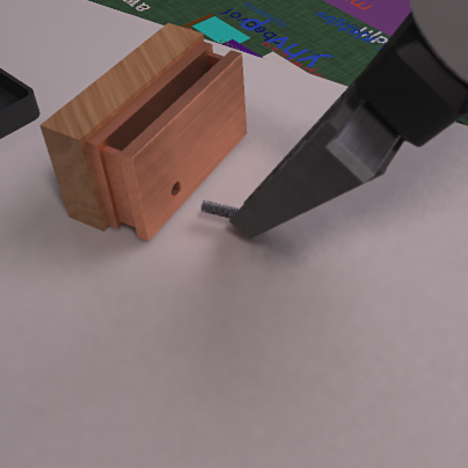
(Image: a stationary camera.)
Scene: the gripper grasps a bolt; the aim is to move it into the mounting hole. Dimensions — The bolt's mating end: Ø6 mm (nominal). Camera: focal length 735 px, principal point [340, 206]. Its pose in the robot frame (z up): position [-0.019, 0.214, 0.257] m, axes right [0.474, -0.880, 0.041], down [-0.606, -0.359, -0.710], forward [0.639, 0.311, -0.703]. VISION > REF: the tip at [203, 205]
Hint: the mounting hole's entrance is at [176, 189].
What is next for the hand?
Tilt the bolt's back end 7° toward the bottom of the picture and 6° to the near side, pivoting on its tip. Move the bolt 2.7 mm toward the top of the picture and 3.5 mm to the near side. Then slide it straight in.
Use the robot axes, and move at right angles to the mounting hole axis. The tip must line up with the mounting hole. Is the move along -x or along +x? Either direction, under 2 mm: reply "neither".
neither
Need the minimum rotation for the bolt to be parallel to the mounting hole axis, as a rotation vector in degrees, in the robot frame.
[0, 0, -9]
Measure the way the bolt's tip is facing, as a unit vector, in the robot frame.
[-0.22, 0.98, 0.00]
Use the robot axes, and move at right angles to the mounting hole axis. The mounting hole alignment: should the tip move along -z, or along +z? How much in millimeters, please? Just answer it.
+z, 4.4 mm
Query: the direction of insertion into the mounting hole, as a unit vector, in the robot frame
[-0.05, 1.00, 0.00]
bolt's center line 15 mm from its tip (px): [232, 212]
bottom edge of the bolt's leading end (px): [201, 211]
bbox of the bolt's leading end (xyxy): [200, 199, 205, 211]
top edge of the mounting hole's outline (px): [179, 182]
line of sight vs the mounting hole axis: 62°
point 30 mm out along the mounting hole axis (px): [231, 210]
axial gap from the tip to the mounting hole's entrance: 14.2 mm
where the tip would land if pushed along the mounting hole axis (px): [177, 196]
